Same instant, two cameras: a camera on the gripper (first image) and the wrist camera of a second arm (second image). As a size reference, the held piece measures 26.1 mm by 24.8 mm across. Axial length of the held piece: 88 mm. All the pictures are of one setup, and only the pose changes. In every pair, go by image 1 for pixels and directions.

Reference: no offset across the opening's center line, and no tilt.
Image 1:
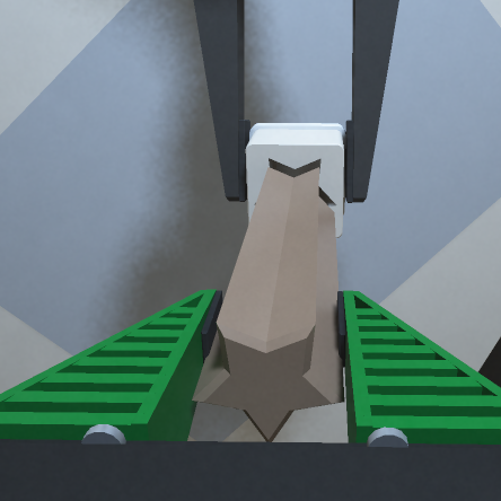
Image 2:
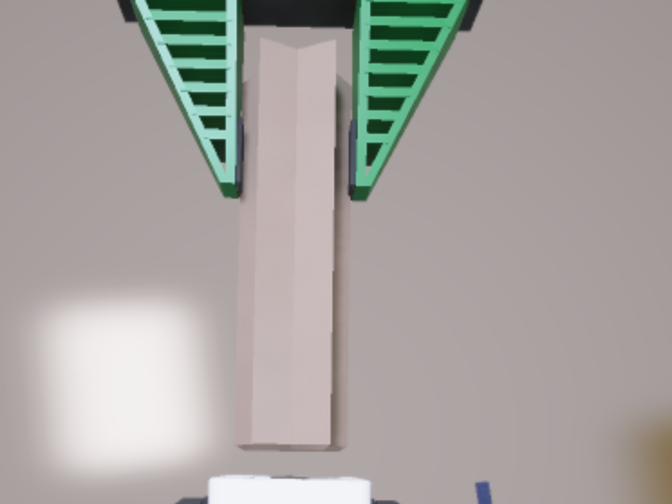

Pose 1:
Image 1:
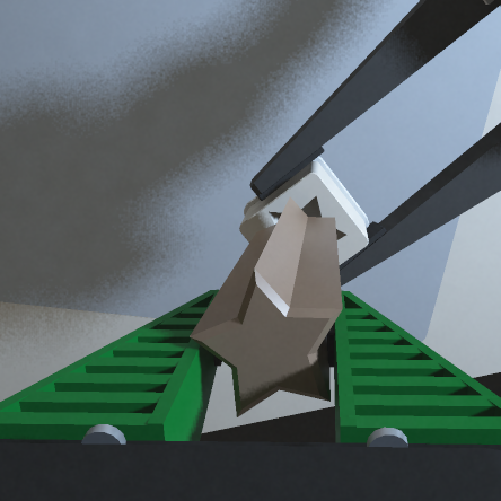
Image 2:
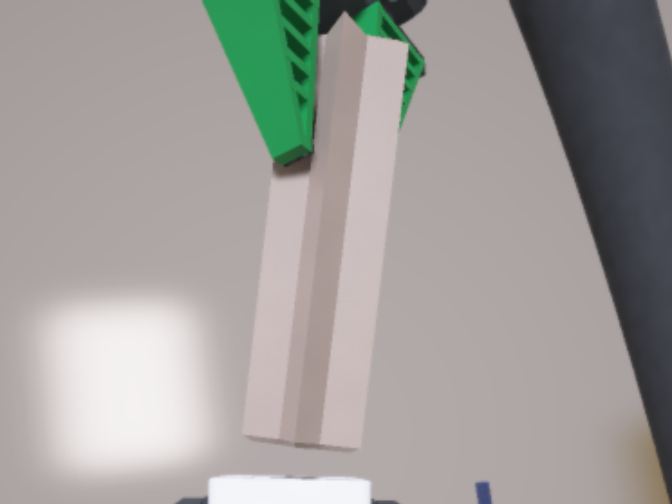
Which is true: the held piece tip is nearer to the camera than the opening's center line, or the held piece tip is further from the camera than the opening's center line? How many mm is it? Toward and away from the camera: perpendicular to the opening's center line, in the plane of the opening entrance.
nearer, 1.8 mm
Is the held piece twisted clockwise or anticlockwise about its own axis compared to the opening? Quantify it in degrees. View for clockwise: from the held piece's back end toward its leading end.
anticlockwise, 27.7°
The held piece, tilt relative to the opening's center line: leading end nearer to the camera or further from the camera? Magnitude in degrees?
further, 6.8°
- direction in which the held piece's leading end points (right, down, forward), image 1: [0.02, -0.09, 1.00]

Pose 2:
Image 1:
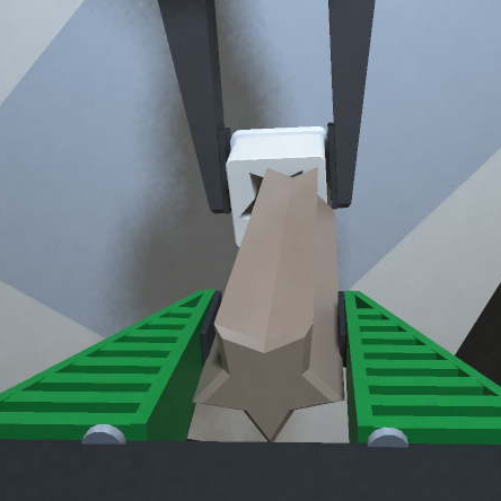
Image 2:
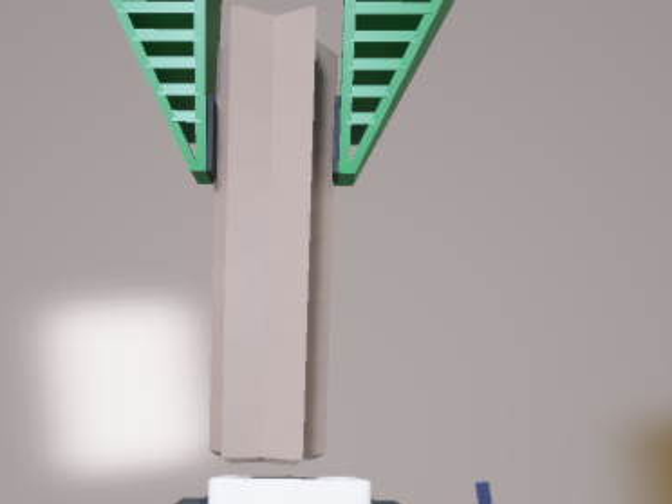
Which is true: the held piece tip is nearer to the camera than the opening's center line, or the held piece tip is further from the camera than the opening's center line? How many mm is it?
nearer, 4.6 mm
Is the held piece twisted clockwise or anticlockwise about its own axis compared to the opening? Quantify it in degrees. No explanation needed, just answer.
clockwise, 1.3°
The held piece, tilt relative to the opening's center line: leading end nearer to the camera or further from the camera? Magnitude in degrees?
further, 6.3°
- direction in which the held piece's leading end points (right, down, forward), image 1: [0.01, -0.30, 0.95]

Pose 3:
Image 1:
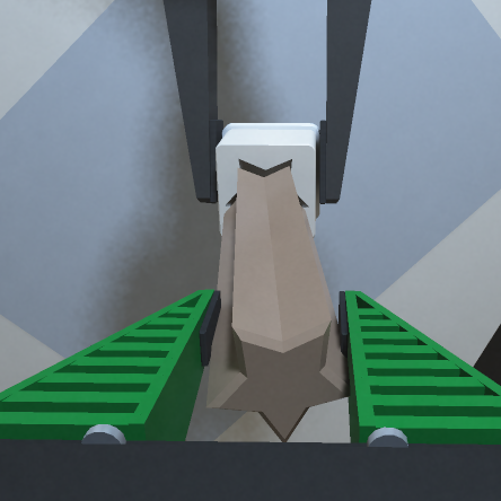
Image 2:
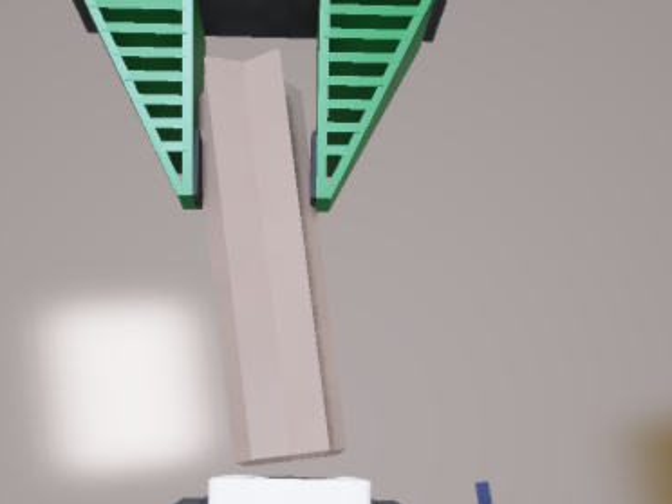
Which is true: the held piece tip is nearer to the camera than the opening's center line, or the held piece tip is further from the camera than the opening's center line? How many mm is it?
further, 0.4 mm
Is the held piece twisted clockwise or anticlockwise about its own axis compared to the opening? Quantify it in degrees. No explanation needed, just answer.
0.0°
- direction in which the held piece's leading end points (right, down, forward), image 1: [-0.13, -0.30, 0.95]

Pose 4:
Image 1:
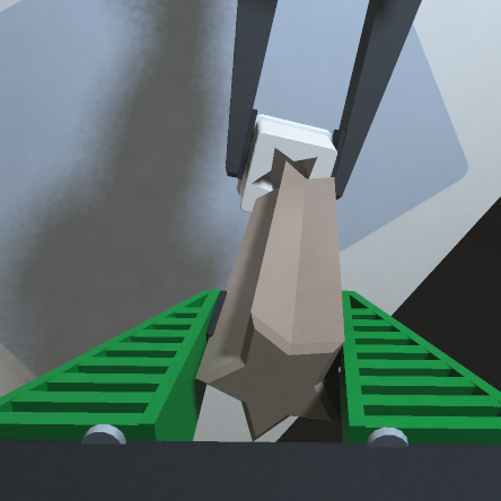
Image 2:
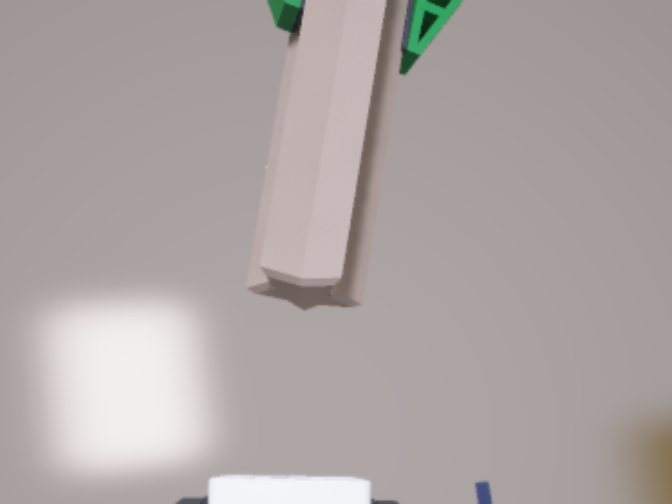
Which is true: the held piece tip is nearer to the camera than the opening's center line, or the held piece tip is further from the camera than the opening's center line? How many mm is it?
nearer, 7.3 mm
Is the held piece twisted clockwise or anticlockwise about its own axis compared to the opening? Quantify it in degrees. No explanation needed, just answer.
clockwise, 3.8°
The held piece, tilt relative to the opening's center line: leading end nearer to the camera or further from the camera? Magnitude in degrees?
further, 3.1°
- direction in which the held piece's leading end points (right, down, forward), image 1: [0.01, -0.30, 0.95]

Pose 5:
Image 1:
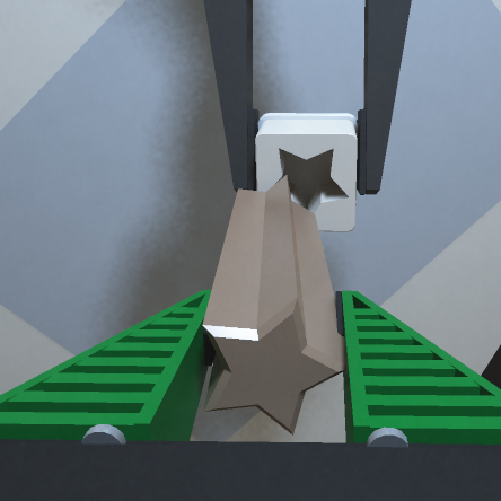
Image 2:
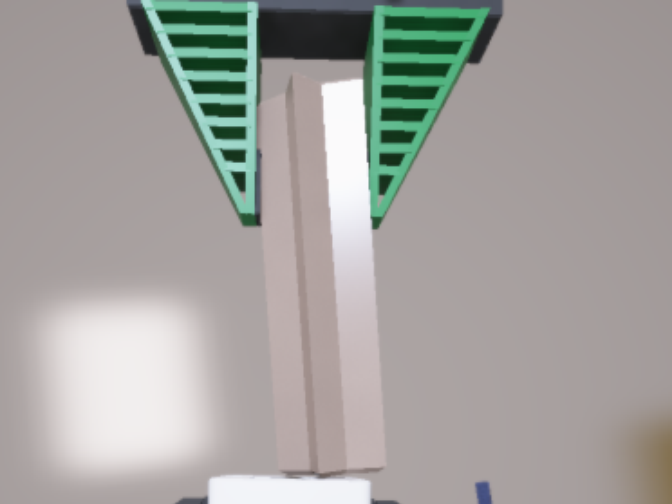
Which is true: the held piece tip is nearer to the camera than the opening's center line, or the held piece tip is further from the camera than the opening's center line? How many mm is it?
further, 11.1 mm
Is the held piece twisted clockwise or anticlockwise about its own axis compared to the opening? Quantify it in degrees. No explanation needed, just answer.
anticlockwise, 15.9°
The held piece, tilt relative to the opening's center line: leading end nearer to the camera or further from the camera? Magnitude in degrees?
further, 5.2°
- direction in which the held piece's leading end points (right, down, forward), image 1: [-0.08, -0.22, 0.97]
